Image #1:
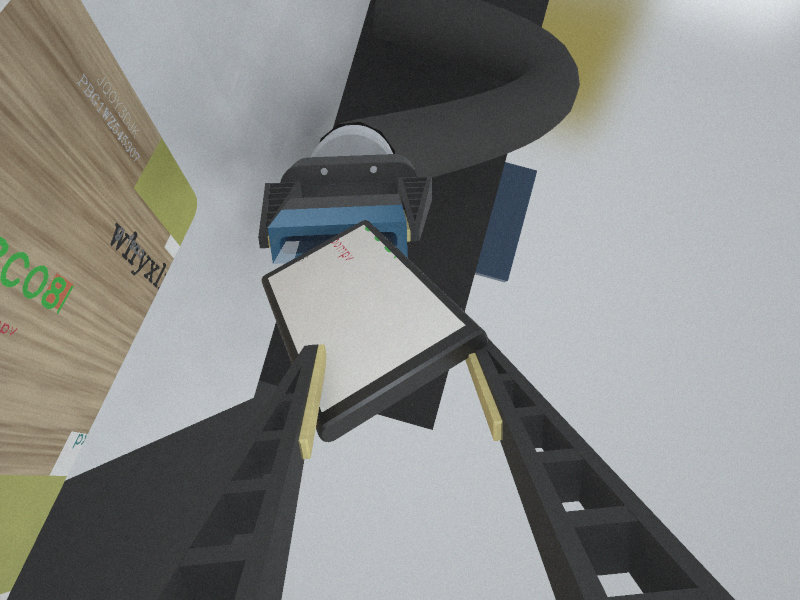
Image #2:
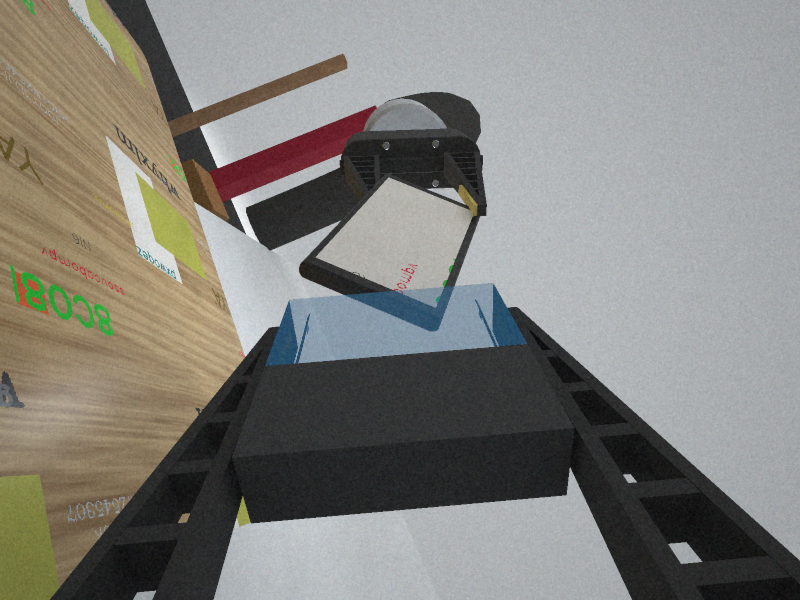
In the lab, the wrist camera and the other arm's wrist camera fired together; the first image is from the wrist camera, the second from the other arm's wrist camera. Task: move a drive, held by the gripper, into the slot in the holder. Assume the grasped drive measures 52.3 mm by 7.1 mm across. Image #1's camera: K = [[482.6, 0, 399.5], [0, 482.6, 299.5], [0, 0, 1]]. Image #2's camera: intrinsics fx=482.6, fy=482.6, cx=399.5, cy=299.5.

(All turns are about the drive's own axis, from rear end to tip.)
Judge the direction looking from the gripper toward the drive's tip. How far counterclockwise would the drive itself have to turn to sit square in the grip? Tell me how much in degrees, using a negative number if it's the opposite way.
-18
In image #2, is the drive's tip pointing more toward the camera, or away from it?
toward
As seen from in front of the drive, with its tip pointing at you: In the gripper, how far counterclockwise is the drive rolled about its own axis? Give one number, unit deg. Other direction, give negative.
-18
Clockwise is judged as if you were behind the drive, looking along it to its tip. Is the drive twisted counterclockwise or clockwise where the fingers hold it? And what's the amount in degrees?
counterclockwise, 18°
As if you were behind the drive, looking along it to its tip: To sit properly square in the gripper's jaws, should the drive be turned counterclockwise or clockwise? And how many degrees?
clockwise, 18°
